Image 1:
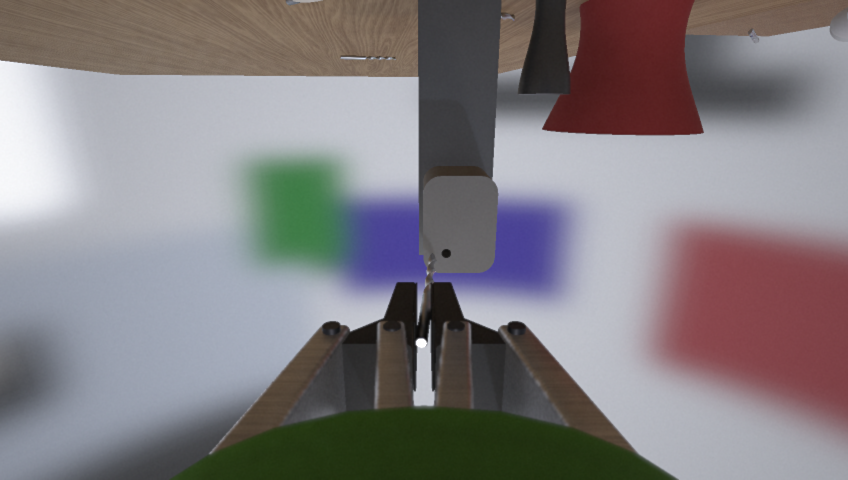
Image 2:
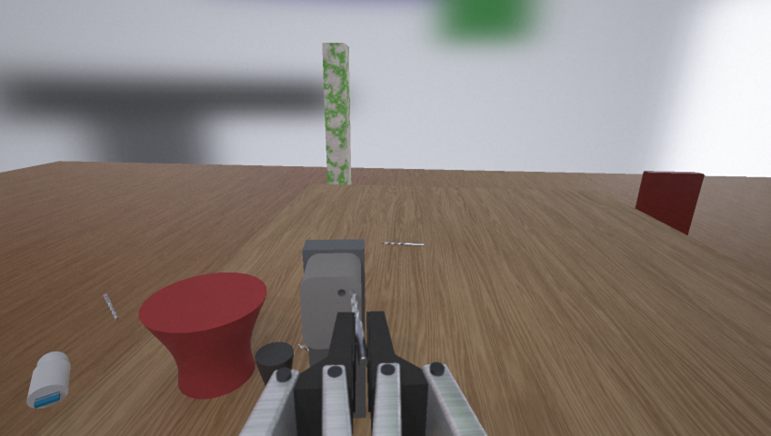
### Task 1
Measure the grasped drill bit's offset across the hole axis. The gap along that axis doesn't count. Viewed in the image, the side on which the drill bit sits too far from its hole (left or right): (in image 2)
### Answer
Right
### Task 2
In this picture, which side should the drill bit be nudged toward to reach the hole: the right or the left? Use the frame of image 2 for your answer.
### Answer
It should be nudged toward the left.
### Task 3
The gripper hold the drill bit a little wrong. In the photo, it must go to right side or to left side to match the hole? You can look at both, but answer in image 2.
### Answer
Left side
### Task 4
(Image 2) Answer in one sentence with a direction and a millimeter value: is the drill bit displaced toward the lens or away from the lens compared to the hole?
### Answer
It is displaced 2 mm toward the lens.
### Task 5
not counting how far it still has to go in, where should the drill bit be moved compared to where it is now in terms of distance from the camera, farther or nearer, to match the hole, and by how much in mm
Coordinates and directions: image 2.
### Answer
farther, 2 mm
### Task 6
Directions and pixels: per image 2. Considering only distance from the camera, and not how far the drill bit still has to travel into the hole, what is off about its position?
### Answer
It is too close to the camera
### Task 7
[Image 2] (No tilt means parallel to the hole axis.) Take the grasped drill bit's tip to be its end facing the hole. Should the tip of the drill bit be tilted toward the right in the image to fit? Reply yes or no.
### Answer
yes
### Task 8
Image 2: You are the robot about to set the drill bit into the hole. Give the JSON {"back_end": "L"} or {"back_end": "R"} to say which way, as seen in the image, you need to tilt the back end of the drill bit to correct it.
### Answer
{"back_end": "L"}
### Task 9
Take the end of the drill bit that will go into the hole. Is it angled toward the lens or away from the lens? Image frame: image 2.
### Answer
Away from the lens
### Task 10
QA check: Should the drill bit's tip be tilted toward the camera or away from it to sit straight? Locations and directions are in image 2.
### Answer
The tip should be tilted 5° toward the camera.
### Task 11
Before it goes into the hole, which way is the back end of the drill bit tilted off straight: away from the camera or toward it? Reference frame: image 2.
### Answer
The back end is tilted 5° toward the camera.
